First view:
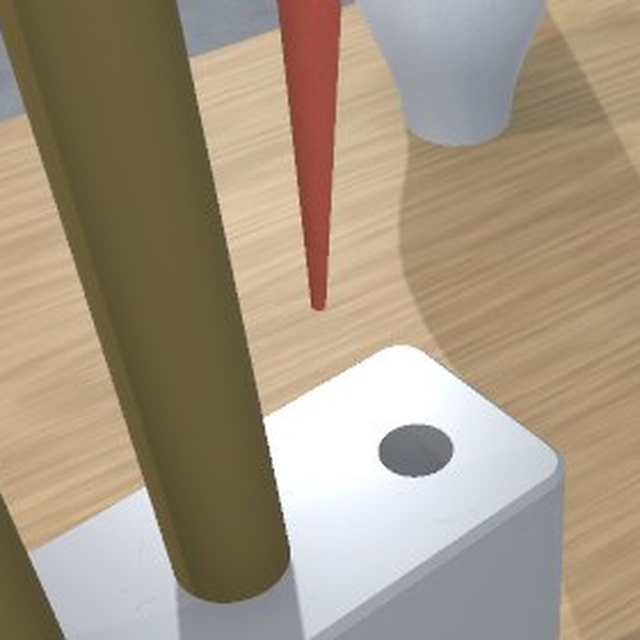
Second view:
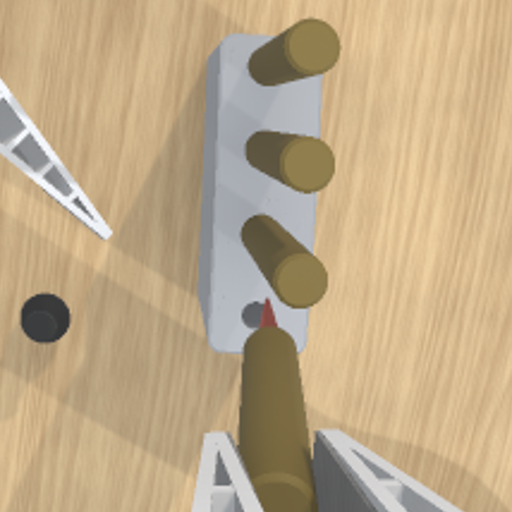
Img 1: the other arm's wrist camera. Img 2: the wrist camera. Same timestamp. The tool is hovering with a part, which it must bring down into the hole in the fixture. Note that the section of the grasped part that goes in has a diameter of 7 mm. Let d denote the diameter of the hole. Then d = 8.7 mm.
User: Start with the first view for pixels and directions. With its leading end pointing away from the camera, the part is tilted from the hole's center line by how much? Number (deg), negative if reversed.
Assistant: 3.5
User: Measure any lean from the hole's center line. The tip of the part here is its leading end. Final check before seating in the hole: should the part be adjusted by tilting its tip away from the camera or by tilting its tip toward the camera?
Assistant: It should be adjusted by tilting its tip 3.5° toward the camera.
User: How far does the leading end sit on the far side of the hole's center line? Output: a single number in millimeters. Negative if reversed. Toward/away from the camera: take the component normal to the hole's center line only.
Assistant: -5.9
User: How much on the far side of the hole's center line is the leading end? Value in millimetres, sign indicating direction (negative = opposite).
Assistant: -5.9
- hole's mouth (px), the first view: (415,450)
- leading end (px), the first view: (318,305)
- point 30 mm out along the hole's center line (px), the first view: (396,227)
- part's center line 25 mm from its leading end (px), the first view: (311,67)
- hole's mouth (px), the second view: (255,315)
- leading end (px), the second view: (267,300)
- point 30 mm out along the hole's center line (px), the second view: (266,339)
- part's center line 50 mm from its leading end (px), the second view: (269,353)
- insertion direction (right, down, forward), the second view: [0.06, -0.18, 0.98]
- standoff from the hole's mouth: 26.0 mm
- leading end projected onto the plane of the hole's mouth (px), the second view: (257,283)
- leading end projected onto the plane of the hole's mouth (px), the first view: (346,494)
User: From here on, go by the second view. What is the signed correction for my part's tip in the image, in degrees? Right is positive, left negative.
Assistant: -6.0°
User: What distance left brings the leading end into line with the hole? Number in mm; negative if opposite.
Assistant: 0.2
